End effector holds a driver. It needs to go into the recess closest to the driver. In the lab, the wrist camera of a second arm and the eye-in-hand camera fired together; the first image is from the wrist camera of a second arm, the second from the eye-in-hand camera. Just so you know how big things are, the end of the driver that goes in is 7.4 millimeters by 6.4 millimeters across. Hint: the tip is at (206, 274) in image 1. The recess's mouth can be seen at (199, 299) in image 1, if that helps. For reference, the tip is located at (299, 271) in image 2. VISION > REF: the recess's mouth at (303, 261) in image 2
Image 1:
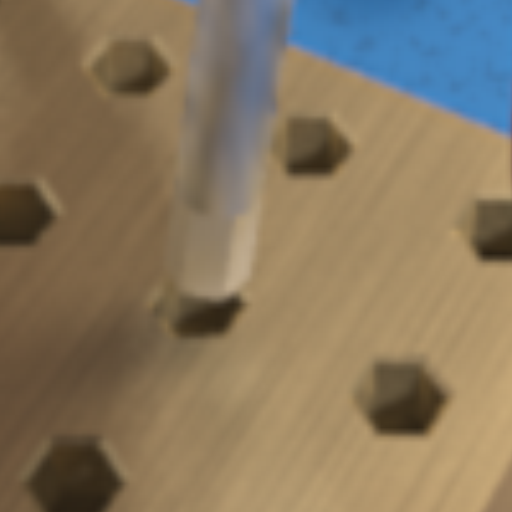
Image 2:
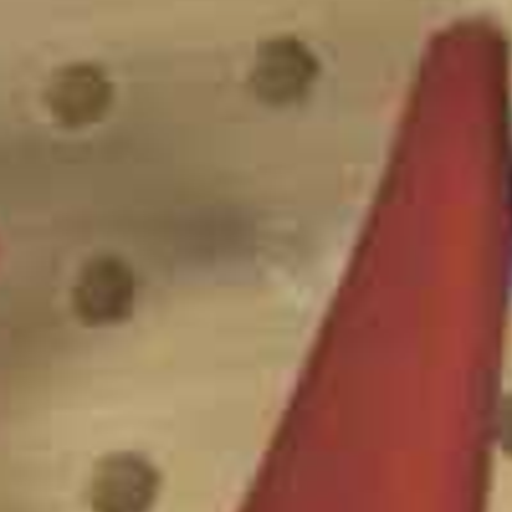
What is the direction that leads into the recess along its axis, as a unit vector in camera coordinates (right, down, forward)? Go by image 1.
[0.00, 0.67, 0.74]

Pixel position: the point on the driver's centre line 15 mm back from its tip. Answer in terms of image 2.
(333, 262)

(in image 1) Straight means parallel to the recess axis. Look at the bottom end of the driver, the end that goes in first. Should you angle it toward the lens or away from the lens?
away

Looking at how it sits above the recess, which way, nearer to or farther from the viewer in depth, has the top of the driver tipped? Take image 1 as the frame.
Away from the viewer

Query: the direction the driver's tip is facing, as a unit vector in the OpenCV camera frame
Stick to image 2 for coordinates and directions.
[-0.38, 0.13, 0.92]

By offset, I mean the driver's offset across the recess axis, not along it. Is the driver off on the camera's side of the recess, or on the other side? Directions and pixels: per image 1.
the camera's side

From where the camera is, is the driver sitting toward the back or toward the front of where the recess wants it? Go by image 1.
front

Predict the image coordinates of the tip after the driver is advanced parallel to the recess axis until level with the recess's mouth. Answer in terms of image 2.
(300, 272)

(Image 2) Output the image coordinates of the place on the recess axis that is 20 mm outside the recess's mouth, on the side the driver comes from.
(301, 254)

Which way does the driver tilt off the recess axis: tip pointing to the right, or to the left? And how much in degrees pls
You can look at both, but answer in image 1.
Left, 7°

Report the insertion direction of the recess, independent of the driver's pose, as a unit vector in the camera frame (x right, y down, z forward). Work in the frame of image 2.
[-0.16, 0.11, 0.98]

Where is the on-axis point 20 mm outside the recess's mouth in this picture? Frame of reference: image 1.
(194, 158)

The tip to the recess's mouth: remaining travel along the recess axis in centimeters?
0.51 cm

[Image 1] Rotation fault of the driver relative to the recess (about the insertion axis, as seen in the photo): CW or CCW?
CW

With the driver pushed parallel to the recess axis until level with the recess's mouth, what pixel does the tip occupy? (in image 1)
(207, 309)

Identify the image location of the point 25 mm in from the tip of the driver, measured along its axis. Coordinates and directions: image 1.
(238, 45)
